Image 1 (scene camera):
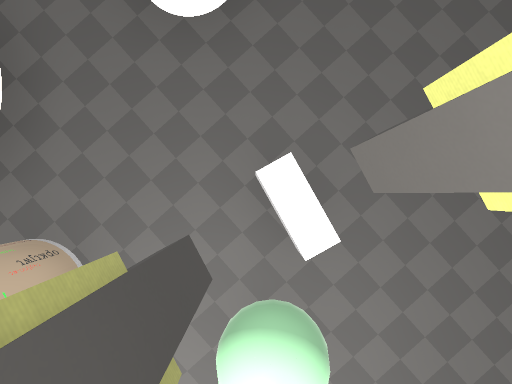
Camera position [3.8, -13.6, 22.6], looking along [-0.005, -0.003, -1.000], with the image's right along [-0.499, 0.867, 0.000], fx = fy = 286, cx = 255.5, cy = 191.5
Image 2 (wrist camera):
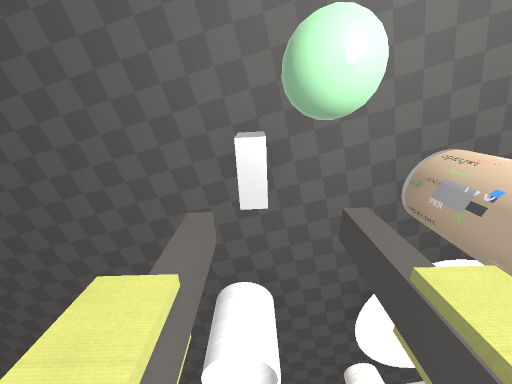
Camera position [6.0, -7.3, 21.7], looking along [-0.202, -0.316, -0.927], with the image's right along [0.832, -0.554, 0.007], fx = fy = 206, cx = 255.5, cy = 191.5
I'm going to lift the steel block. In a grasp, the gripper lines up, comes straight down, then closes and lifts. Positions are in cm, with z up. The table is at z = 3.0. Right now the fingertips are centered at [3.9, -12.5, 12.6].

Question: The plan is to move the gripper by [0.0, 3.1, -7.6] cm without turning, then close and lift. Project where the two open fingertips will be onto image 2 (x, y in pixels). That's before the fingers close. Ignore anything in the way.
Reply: [208, 148] and [287, 146]

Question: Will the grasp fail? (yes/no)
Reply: no
